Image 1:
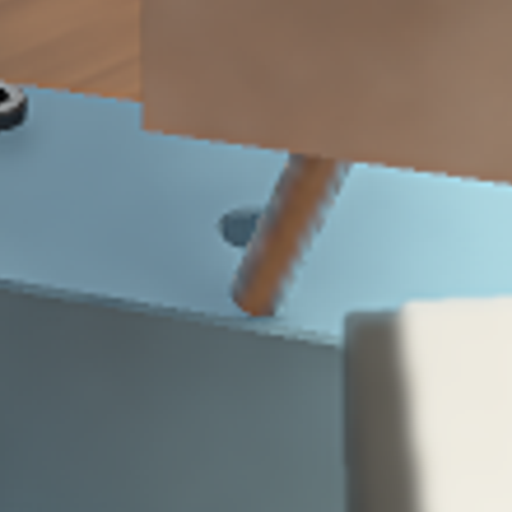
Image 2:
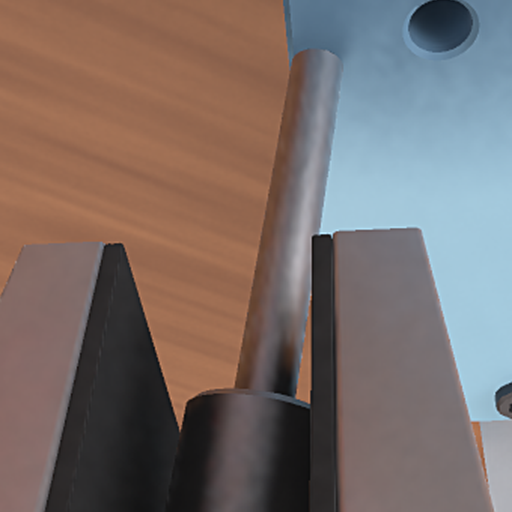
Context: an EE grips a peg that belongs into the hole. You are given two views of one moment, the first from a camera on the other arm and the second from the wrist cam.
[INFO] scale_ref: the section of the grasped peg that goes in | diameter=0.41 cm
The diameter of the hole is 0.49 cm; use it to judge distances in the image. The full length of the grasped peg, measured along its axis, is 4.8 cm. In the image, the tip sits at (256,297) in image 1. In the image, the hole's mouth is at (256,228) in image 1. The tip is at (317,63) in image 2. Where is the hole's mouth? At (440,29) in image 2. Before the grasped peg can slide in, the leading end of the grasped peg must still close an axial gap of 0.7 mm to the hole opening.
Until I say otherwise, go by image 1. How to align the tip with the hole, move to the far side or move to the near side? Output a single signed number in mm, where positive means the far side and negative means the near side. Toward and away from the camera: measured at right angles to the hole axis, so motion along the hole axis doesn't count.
10

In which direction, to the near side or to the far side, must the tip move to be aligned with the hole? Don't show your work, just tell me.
Far side

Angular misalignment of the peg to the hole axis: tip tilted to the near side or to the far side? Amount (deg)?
Far side, 11°

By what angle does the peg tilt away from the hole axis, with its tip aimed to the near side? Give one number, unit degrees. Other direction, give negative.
-11

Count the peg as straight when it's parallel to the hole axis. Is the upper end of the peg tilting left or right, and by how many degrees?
Right, 15 degrees

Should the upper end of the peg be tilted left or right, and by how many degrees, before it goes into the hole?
Left, 15 degrees
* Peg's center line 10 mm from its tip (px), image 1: (300,202)
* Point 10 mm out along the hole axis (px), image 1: (263,112)
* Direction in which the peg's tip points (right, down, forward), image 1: [-0.23, 0.65, 0.73]
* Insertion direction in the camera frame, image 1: [0.01, 0.82, 0.58]
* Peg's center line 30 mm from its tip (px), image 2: (257,436)
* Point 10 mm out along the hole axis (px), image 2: (454,109)
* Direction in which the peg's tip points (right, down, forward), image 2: [0.15, -0.88, 0.46]
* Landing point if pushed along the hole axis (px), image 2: (317,57)
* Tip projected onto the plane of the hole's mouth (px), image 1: (255,305)
